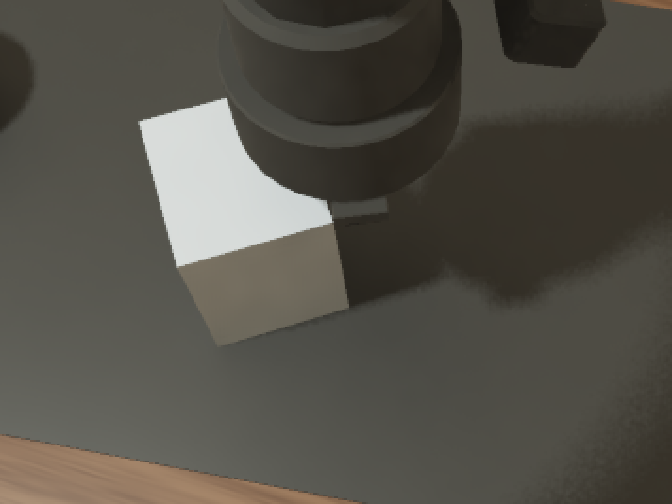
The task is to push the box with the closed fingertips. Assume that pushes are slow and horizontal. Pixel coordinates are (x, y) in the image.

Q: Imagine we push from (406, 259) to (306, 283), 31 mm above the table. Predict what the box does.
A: It slides, and turns clockwise by about 20° (seen from above).
